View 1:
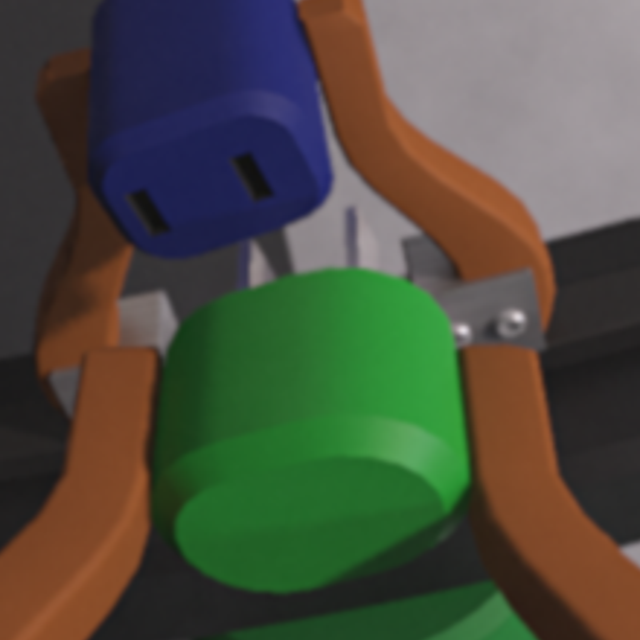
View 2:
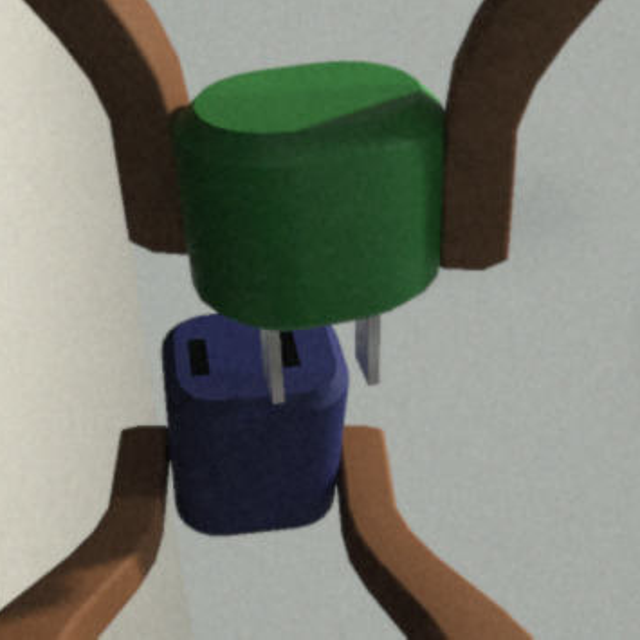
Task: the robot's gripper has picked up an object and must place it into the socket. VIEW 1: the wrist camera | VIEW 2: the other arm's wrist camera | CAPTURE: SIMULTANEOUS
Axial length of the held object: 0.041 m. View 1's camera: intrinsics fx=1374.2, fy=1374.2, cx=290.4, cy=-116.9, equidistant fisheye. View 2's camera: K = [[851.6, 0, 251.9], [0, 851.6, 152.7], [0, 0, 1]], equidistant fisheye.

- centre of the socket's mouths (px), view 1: (199, 195)
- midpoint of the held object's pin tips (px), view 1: (308, 241)
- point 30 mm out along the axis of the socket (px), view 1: (214, 405)
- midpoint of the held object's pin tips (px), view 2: (321, 381)
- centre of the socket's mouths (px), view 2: (243, 353)
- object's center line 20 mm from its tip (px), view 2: (315, 255)
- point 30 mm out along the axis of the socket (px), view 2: (243, 173)
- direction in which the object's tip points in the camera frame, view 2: [0.08, 0.90, 0.43]
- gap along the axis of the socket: 3 mm
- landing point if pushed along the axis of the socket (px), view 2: (319, 395)
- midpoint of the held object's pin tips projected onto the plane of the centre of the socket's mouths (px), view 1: (306, 224)
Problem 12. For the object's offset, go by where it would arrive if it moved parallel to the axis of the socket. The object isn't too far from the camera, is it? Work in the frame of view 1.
Yes, it is.
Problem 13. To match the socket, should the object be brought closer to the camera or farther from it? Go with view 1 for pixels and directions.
Closer
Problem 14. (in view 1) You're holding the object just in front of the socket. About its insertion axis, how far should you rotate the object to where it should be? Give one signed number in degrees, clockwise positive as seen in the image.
+2°
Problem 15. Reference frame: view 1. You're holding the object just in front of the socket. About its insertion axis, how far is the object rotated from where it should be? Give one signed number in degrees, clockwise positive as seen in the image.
-2°
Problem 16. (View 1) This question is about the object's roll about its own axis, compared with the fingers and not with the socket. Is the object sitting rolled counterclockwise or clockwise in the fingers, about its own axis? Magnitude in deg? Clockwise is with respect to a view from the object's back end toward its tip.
23° counterclockwise
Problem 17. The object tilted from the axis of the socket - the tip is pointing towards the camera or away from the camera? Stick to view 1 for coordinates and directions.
away
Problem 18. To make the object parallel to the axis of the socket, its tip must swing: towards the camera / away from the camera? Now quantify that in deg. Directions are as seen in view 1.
4° towards
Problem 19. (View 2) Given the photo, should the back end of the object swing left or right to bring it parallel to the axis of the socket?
right
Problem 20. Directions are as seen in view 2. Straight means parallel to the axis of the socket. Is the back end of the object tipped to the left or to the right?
left
